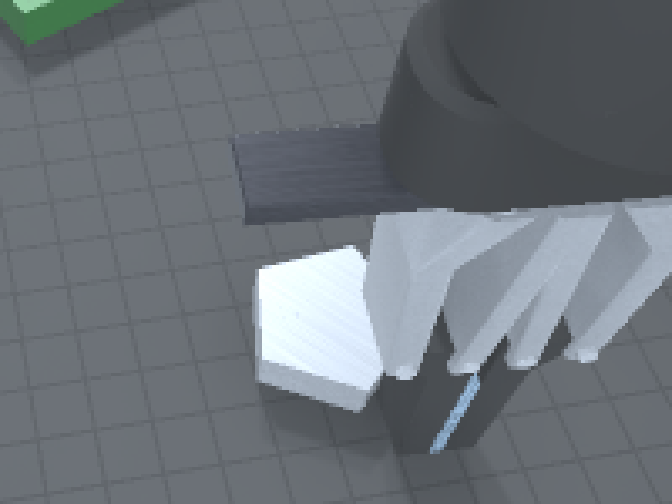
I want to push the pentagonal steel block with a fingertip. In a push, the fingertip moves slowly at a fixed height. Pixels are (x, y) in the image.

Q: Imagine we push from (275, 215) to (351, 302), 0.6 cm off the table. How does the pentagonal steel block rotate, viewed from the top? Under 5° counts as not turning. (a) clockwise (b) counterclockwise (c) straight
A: a
